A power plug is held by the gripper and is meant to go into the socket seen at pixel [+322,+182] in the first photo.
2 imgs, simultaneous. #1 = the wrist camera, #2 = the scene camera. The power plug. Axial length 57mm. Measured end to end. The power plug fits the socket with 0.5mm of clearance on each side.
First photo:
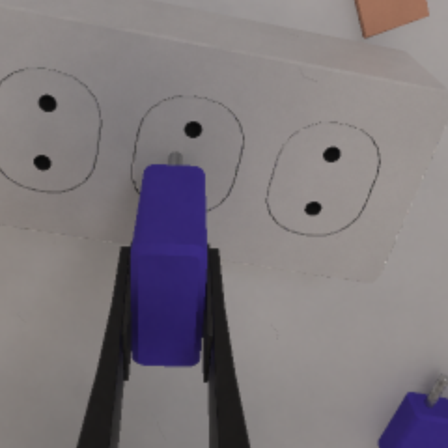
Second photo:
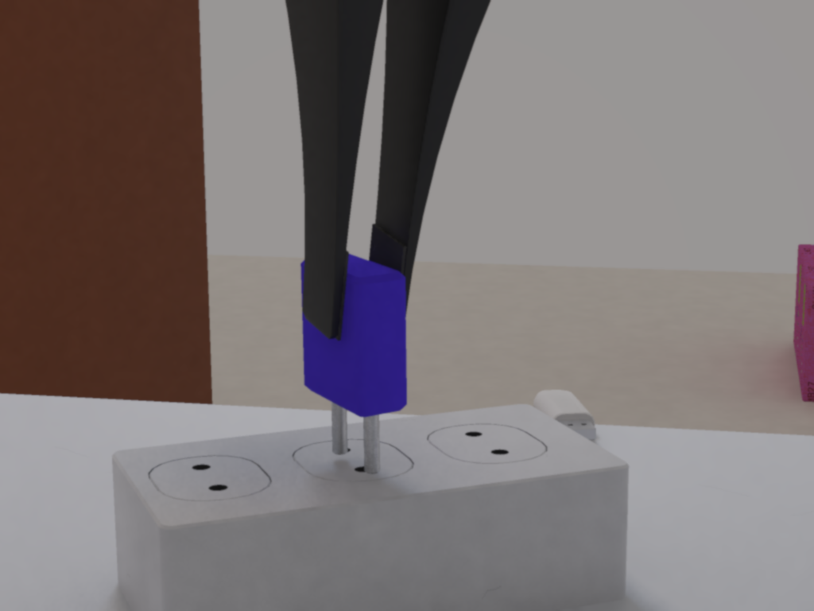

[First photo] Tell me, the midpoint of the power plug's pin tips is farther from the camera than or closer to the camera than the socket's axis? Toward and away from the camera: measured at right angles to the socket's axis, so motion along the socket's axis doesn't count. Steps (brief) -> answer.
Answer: The first photo: leading end at (174,185), socket at (322,182)
The second photo: leading end at (355,462), socket at (486,442)
Let g be the gap along the axis, d the offset away from the first photo's camera, and s the offset to the right in the first photo
s ≈ -43.6 mm
In the first photo it looks -15.4 mm out along the axis: 0.52 g + 0.83 d + 0.19 s = -15.4
In the second photo it looks -5.8 mm out along the axis: 0.95 g - 0.2 d + 0.22 s = -5.8
Solving: g = 1.9 mm, d = -9.8 mm
=> Closer
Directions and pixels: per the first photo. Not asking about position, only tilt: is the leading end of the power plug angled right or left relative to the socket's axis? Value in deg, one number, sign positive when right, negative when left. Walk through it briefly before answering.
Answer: Leading end at (174,185)
50 mm back along its center line: (168,294)
If it were straight, that would be at (171,292)
The difference has a component of 3.8 px left
At about 4.36 px/mm, that's 3.8 / 4.36 = 0.9 mm
Its back end leans asin(0.9 / 50) = 1° that way, so its leading end points right
=> +1
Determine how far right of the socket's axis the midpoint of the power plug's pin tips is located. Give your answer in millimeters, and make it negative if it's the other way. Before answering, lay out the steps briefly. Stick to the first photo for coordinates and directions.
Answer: Leading end at (174,185), socket at (322,182)
Gap along the axis ≈ 2.0 mm
Pushed straight in, it lands at (175,182)
Its miss has a component of 144.6 px left
Scale that way ≈ 3.32 px/mm
Offset = 144.6 / 3.32 = 43.6 mm
=> -43.6
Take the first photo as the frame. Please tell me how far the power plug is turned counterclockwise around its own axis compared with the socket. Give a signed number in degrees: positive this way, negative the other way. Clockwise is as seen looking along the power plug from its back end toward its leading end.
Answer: +9
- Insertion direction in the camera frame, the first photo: [-0.01, -0.49, 0.87]
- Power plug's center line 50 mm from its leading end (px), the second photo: (352,287)
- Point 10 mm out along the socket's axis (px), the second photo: (486,410)
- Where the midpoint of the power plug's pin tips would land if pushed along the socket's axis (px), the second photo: (356,469)
